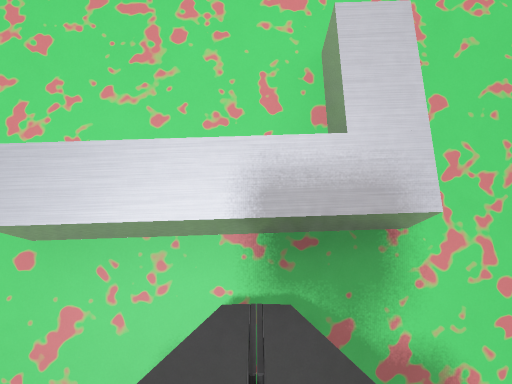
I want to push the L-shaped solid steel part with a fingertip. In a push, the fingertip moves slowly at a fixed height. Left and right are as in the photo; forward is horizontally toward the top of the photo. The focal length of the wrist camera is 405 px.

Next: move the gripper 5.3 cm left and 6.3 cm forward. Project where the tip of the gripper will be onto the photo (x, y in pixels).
[89, 102]

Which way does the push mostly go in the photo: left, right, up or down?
up

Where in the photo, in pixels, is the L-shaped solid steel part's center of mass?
[257, 161]

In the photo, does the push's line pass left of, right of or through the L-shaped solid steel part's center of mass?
Left of it

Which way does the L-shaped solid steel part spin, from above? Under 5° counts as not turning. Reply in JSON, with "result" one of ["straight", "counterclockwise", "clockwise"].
{"result": "clockwise"}
